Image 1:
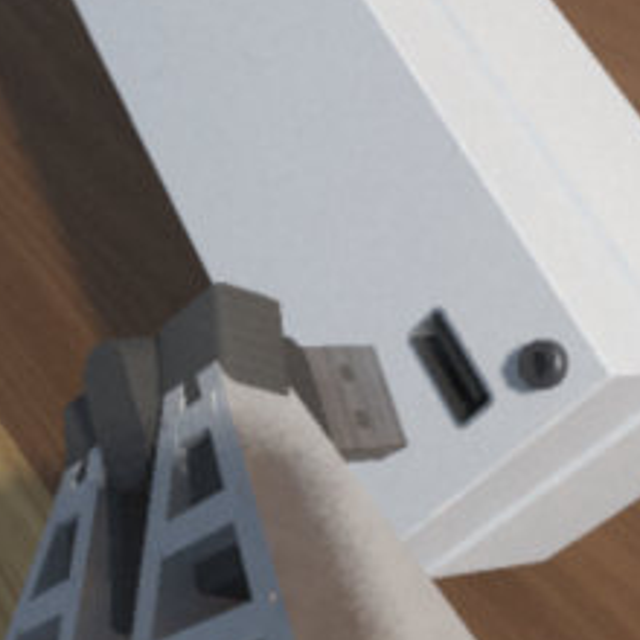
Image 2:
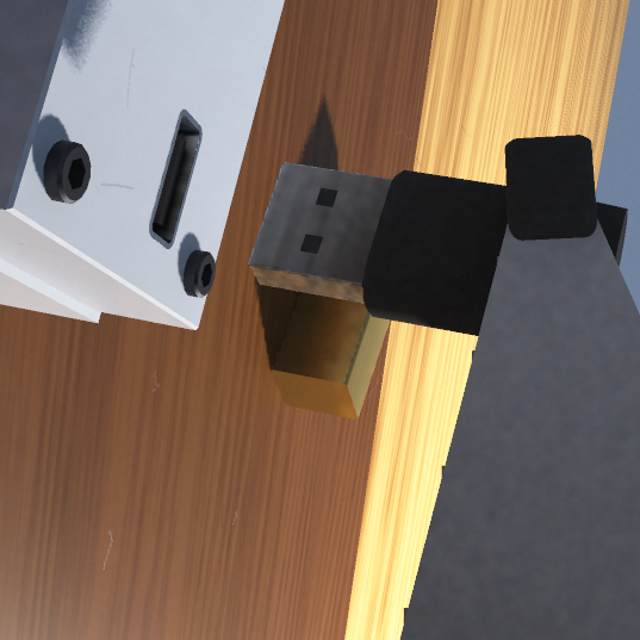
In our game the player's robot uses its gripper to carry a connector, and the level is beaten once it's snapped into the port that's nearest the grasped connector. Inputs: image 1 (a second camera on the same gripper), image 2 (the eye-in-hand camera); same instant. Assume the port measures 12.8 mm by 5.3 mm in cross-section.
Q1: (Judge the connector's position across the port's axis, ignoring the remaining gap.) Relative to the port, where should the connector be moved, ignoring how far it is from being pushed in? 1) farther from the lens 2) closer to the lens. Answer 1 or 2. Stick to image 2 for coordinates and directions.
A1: 1
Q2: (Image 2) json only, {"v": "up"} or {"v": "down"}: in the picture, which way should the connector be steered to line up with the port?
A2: {"v": "up"}
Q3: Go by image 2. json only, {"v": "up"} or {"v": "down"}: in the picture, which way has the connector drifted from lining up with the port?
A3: {"v": "down"}
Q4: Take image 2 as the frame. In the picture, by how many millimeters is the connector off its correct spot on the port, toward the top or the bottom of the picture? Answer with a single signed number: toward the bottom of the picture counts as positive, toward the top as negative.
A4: +2.7 mm
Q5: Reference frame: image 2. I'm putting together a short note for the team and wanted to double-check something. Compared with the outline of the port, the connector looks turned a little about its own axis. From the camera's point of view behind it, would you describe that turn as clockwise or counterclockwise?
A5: Clockwise
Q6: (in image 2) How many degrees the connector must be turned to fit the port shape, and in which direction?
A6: 11° counterclockwise
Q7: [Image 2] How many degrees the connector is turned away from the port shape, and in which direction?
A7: 11° clockwise
